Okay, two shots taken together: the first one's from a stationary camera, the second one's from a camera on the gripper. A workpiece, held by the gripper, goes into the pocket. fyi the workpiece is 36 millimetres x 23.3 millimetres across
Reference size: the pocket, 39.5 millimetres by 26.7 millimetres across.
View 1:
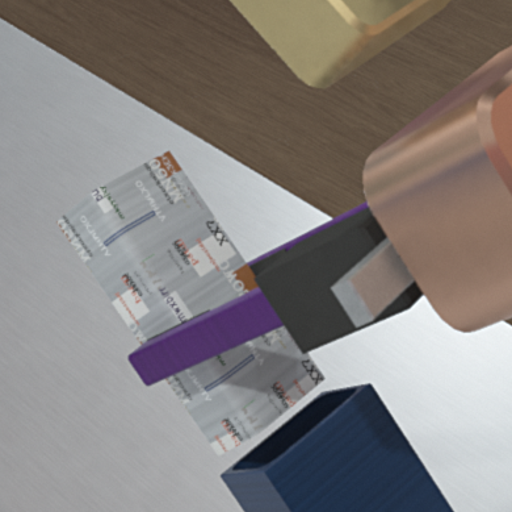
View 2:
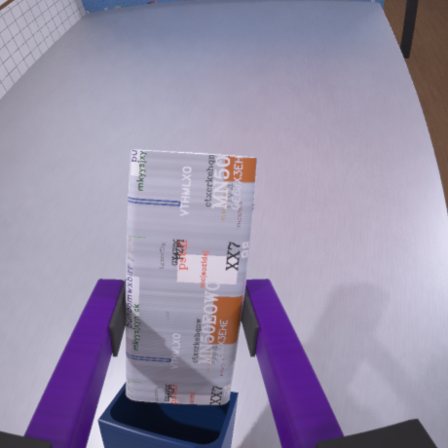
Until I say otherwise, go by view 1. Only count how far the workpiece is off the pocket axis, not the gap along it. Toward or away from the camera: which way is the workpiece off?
Away from the camera
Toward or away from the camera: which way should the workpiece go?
Toward the camera
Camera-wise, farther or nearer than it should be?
Farther
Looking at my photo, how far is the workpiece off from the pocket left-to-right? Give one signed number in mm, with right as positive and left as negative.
-3 mm
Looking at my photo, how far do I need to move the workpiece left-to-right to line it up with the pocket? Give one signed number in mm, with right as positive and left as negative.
+3 mm
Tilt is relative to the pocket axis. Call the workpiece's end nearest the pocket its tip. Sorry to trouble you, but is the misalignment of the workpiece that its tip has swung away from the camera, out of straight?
No
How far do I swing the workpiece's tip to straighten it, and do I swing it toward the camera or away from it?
6°, away from the camera
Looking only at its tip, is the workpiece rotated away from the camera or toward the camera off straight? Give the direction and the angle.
Toward the camera, 6°
